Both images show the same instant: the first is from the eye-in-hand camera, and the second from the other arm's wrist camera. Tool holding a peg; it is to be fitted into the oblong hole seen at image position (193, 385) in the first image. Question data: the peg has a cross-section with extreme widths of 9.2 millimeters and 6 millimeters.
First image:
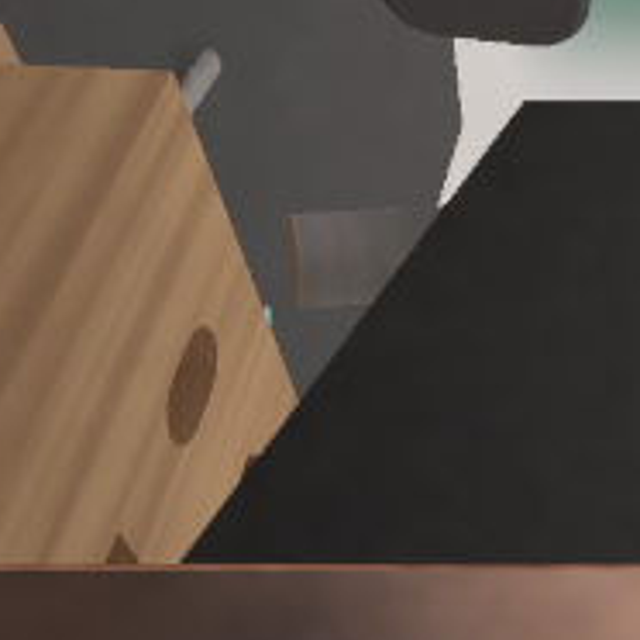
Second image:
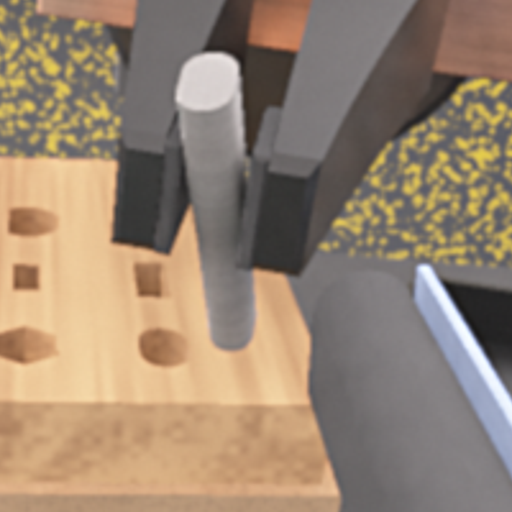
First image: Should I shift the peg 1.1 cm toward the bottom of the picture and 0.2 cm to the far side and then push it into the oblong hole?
No. Tilt the peg's back end 9° toward the bottom of the picture and 23° to the near side, pivoting on its tip. Twist it 17° counterclockwise, as seen from its back end. Then make that move, and guide it straight in.
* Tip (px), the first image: (293, 260)
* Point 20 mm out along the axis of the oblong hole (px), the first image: (430, 397)
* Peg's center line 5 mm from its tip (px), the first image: (355, 256)
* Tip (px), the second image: (233, 324)
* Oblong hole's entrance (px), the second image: (163, 347)
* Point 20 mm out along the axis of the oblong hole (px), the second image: (175, 223)
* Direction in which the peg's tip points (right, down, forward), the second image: [0.16, 0.63, 0.76]
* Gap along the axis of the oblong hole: 0.8 cm
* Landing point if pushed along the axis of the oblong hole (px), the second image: (226, 375)
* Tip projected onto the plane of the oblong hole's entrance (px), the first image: (194, 256)
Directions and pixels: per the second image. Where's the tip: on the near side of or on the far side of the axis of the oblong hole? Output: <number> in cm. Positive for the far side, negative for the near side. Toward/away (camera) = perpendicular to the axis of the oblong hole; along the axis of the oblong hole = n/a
-0.5
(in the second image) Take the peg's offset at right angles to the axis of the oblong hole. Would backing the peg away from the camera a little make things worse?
No
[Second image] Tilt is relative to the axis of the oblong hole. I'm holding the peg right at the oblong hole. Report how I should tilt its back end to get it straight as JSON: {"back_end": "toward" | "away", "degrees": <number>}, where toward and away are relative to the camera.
{"back_end": "away", "degrees": 23}
